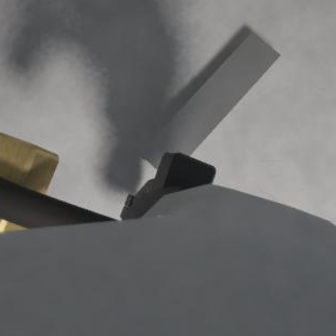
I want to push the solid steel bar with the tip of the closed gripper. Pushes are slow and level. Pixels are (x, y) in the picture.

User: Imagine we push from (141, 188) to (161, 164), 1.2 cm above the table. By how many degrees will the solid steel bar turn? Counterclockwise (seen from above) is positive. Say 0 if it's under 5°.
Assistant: 0
